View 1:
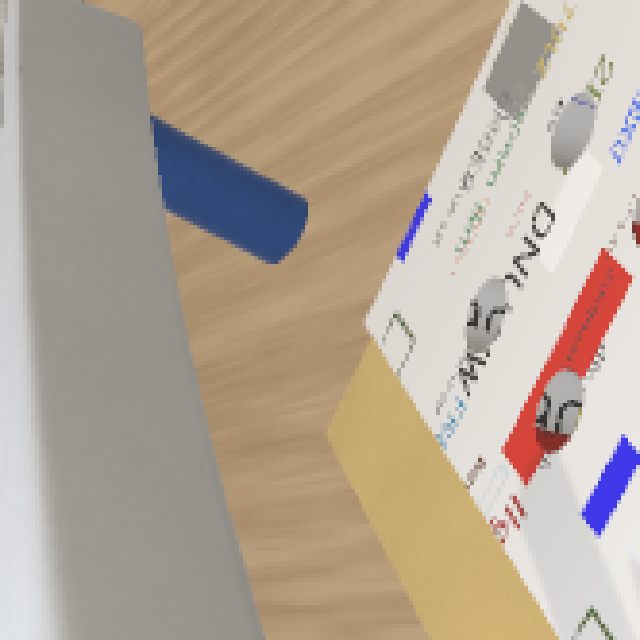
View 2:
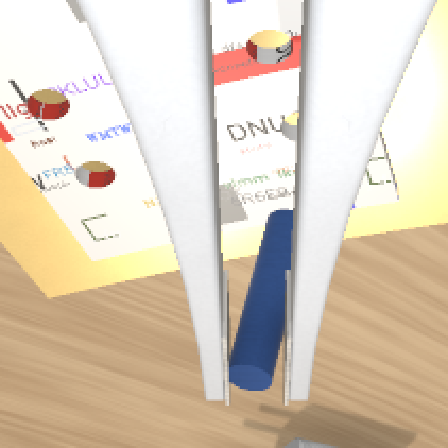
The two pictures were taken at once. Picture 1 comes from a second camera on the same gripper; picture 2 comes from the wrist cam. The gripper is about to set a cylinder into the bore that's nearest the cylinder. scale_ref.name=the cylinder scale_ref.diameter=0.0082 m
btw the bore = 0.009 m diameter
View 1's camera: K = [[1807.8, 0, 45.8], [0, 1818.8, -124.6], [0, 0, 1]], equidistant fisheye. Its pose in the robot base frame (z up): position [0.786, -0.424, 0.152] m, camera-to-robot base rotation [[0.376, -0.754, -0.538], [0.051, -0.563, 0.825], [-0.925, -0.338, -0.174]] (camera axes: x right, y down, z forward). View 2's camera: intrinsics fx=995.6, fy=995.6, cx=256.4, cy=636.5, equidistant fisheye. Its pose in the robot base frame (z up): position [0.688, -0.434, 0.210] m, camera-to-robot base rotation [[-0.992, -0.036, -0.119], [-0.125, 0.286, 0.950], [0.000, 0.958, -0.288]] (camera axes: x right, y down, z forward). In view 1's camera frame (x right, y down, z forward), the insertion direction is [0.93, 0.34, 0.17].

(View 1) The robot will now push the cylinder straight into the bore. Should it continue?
Not yet. Swing the cylinder's tail end 9° toward the bottom of the picture and 8° to the far side, pivoting on its tip. Move the cylinder 2.5 mm toward the bottom of the picture and 2.3 mm to the far side. Then guide it straight in.
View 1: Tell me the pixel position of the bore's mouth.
(485, 315)
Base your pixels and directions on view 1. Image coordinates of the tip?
(284, 229)
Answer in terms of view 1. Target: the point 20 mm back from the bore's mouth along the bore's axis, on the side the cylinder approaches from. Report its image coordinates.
(333, 269)
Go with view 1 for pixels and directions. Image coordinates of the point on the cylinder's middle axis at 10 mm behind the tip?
(211, 190)
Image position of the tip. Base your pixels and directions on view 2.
(287, 223)
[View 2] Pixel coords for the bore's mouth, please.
(301, 127)
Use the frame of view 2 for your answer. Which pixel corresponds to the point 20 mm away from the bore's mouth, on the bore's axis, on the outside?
(304, 195)
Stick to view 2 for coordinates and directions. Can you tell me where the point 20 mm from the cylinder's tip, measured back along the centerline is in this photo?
(267, 302)
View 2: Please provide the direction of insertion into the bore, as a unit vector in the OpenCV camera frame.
[0.00, -0.96, 0.29]
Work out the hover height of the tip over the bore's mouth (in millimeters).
28.0
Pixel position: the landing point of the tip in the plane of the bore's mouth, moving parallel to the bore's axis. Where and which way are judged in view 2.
(285, 125)
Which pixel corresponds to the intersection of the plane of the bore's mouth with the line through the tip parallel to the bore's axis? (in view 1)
(501, 297)
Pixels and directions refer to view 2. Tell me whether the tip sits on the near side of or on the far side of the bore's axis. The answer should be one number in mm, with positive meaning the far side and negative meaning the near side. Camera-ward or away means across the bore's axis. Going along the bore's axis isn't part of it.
-0.7
